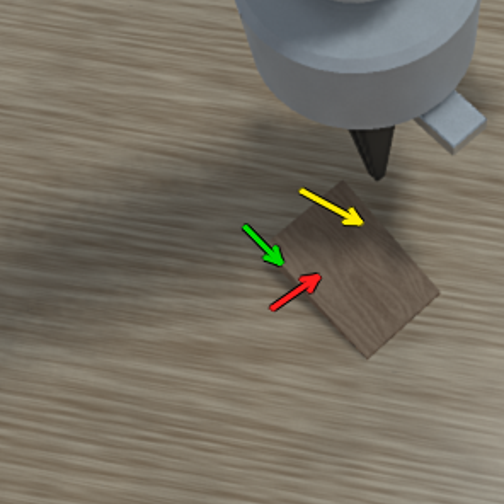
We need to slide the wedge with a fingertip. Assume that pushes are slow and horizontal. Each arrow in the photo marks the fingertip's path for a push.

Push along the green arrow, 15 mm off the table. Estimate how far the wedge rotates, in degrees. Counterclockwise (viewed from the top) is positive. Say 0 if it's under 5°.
13
